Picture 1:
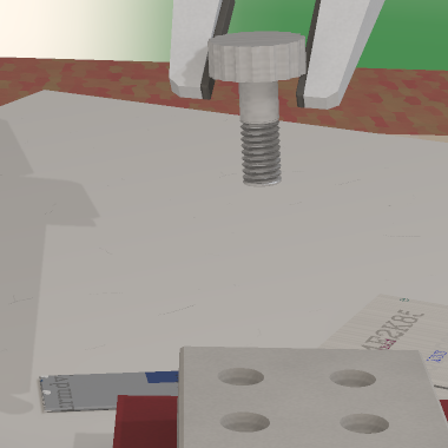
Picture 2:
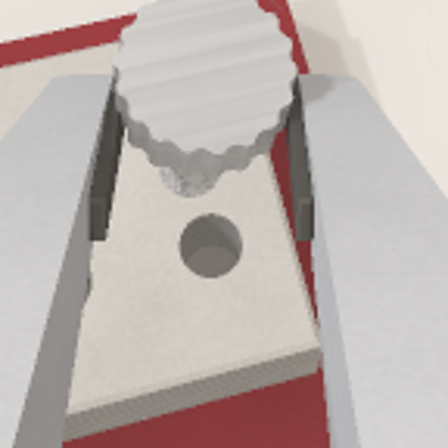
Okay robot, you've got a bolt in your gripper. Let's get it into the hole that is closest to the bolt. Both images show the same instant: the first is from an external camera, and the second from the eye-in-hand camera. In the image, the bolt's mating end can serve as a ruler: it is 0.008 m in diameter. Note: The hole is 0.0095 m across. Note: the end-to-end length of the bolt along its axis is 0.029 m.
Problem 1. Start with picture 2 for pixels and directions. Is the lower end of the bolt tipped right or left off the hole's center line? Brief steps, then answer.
Lower end at [189, 167]
20 mm back along its center line: [200, 100]
If it were straight, that would be at [184, 100]
The difference has a component of 16.0 px right
At about 9.1 px/mm, that's 16.0 / 9.1 = 1.8 mm
Its back end leans asin(1.8 / 20) = 5° that way, so its lower end points left
Answer: Left
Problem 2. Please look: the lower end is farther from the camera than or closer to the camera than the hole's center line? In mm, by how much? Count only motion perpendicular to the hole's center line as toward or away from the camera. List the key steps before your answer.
Picture 2: lower end at [189, 167], hole at [210, 245]
Picture 1: lower end at [262, 182], hole at [240, 376]
Let g be the gap along the axis, d the offset away from picture 2's camera, and s the offset to the right in picture 2
s ≈ -2.1 mm
In picture 2 it looks 9.2 mm out along the axis: 0.3 g + 0.95 d + 0.02 s = 9.2
In picture 1 it looks 38.4 mm out along the axis: 0.93 g - 0.37 d + 0.04 s = 38.4
Solving: g = 40.2 mm, d = -3.0 mm
Answer: 3.0 mm closer
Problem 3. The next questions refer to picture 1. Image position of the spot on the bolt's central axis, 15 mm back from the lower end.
[259, 108]
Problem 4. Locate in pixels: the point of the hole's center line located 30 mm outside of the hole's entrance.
[247, 235]
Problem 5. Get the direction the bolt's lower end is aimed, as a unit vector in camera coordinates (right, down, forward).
[0.03, 0.98, 0.20]
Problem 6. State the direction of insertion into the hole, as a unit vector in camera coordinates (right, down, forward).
[-0.06, 0.98, 0.21]
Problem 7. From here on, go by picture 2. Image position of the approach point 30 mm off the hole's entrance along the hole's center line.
[206, 172]
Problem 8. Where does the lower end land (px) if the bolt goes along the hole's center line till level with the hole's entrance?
[198, 267]
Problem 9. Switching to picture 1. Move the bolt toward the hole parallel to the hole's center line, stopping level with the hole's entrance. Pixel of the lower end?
[252, 371]
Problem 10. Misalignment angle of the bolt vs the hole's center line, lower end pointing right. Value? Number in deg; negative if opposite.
5
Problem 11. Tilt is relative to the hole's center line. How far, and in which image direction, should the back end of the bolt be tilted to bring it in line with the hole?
5° to the right
